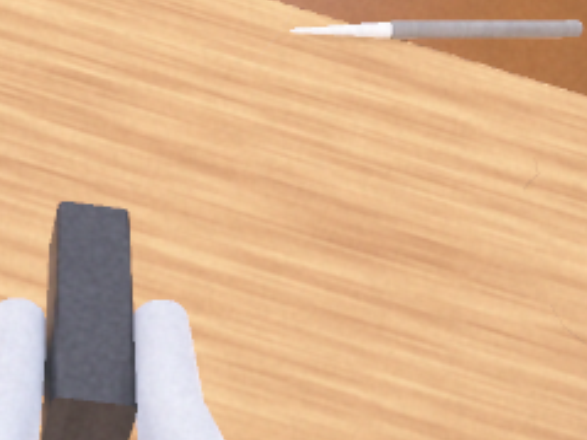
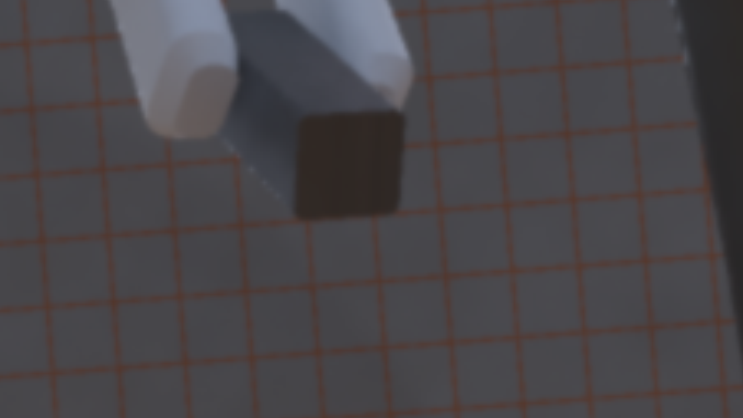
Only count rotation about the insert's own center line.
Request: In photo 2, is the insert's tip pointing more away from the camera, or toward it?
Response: toward

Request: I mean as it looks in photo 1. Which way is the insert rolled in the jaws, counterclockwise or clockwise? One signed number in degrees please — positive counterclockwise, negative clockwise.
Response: -10

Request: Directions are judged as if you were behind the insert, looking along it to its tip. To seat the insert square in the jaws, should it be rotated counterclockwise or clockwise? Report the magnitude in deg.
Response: 10 degrees counterclockwise

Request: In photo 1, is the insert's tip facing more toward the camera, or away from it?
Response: away
